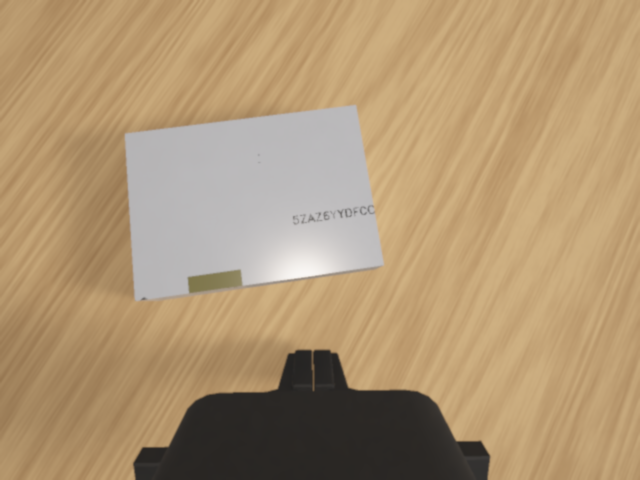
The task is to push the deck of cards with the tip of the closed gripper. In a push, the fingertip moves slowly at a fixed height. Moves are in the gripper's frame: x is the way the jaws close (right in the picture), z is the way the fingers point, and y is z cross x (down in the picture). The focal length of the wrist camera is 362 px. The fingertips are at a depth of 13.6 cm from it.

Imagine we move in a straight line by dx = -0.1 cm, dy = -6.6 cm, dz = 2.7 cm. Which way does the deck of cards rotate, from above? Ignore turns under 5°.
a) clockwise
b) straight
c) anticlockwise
c
